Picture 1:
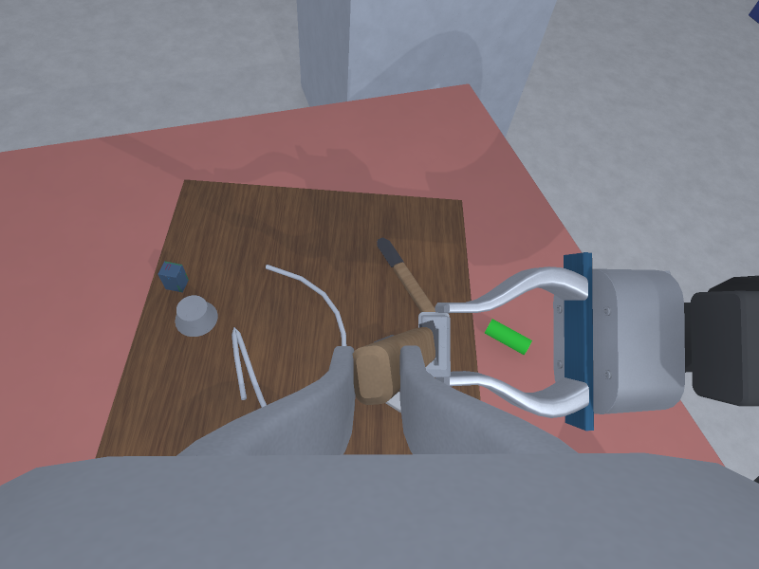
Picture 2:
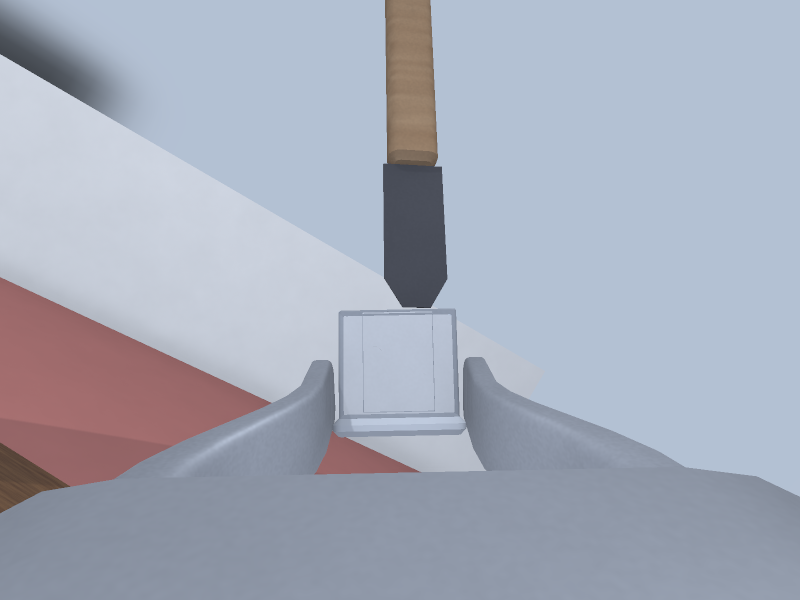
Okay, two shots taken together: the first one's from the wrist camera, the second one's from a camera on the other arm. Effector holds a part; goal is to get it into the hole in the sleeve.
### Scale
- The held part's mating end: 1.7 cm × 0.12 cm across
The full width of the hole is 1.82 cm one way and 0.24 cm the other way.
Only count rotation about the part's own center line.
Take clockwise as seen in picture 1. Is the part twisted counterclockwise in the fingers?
yes
